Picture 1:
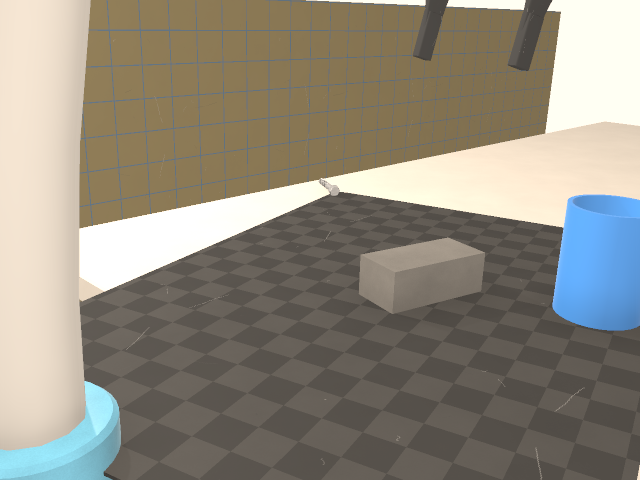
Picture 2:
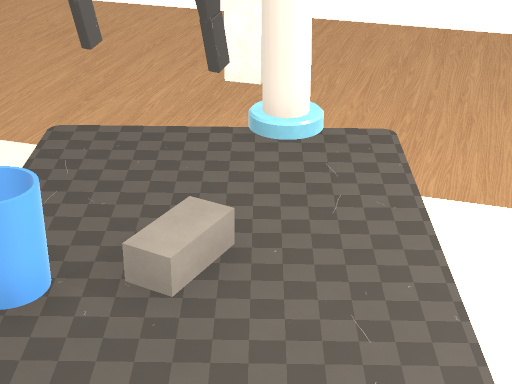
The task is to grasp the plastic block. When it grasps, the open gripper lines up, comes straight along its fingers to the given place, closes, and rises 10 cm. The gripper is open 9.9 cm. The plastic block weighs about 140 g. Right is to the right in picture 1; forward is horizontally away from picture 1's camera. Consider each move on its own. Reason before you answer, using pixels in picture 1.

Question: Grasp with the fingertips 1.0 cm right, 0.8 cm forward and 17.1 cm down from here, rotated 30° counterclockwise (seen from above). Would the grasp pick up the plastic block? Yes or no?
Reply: Open fingertips: [405, 250] and [513, 271]
Their height above the table: 1.8 cm
Way in: clear.
The fingers overlap it by 1.9 cm from their tips.
They meet a corner or a slope.
That's too steep for friction to hold.
Answer: No

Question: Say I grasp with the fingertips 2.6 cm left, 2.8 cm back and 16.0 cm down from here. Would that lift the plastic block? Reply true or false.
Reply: Open fingertips: [387, 245] and [466, 281]
Their height above the table: 2.9 cm
Way in: clear.
The fingers overlap it by 0.8 cm from their tips.
Width at the pads: 4.5 cm
Once gripped, the pads press on it head-on.
Weight: about 140 g
Center of mass: [422, 273]
The pads can hold that.
Answer: true

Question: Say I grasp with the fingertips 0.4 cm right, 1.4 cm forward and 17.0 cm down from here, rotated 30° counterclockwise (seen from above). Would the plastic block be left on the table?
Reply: Open fingertips: [398, 247] and [505, 267]
Their height above the table: 1.9 cm
Way in: clear.
The fingers overlap it by 1.7 cm from their tips.
They meet a corner or a slope.
That's too steep for friction to hold.
Answer: Yes.

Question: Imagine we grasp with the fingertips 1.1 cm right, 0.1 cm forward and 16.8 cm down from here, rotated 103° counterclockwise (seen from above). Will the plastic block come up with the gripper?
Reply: Open fingertips: [427, 274] and [490, 248]
Their height above the table: 2.1 cm
Way in: a finger hits the plastic block at [416, 255].
Answer: No

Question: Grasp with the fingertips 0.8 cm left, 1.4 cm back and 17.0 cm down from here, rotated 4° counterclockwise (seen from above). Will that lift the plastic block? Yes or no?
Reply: Open fingertips: [401, 251] and [486, 286]
Their height above the table: 1.9 cm
Way in: clear.
The fingers overlap it by 1.9 cm from their tips.
Width at the pads: 4.7 cm
Once gripped, the pads press on it about 5° from head-on.
Weight: about 140 g
Center of mass: [422, 273]
The pads can hold that.
Answer: Yes

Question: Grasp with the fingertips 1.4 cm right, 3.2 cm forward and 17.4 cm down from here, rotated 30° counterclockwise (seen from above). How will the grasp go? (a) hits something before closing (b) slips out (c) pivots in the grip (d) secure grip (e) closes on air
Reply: Open fingertips: [406, 245] and [510, 264]
Their height above the table: 1.5 cm
Way in: clear.
Between the pads: nothing. They close 0.9 cm to the side of it.
Answer: e
